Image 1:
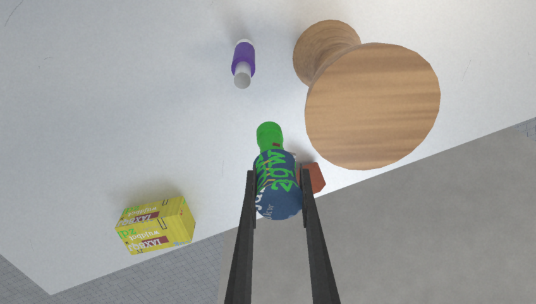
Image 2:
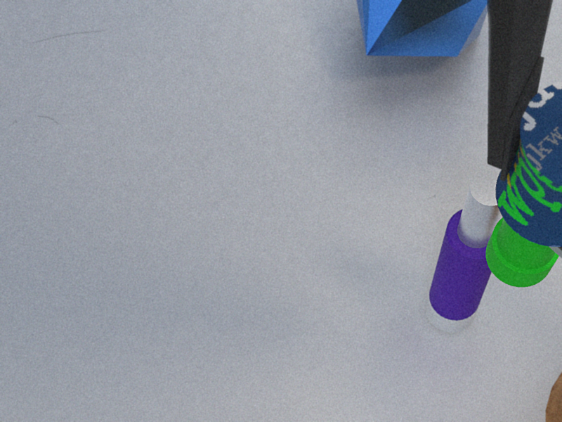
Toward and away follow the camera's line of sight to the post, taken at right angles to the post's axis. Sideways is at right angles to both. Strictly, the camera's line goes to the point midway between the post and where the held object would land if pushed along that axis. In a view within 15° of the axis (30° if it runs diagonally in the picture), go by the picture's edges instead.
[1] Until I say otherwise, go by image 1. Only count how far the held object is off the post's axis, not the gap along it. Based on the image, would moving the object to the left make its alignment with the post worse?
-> No
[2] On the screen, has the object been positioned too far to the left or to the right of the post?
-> It has been positioned too far to the right.
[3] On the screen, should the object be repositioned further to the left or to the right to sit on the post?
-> It should be repositioned further to the left.
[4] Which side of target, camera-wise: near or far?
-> Far.
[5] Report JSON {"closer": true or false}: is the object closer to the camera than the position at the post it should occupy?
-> {"closer": false}
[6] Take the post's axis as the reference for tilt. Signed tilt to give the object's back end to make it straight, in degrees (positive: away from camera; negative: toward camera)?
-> -4°
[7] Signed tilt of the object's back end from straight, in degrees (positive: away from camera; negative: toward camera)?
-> +4°
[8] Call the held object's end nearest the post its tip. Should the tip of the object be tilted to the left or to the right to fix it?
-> The tip should be tilted to the right.
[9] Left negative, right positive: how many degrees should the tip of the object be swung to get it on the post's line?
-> 2°
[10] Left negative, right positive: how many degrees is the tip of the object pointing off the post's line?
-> -2°
